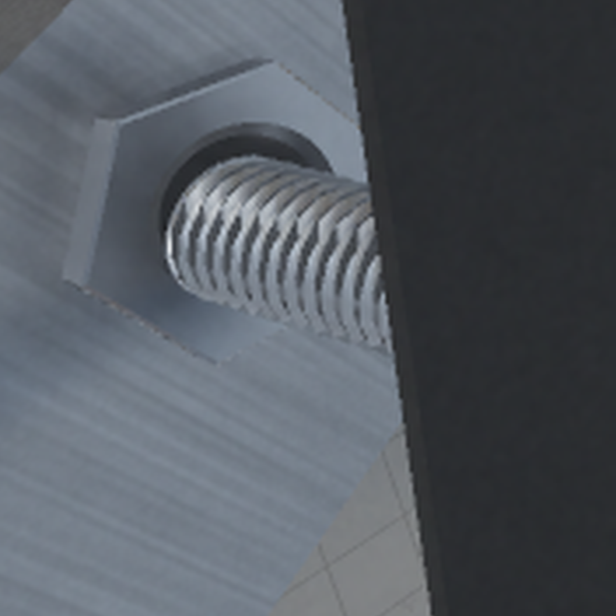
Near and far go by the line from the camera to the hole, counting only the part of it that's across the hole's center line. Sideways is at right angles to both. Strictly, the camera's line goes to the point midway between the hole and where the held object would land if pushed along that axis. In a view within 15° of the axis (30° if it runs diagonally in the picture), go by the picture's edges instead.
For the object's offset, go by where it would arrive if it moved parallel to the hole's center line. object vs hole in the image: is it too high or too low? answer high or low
low
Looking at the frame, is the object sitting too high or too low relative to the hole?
Too low
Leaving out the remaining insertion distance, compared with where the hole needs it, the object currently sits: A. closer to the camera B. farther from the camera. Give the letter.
A
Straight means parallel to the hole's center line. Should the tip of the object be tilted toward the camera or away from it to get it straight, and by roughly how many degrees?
Away from the camera, 16°
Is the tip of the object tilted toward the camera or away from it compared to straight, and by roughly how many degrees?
Toward the camera, 16°
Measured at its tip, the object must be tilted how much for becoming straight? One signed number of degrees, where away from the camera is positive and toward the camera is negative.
+16°
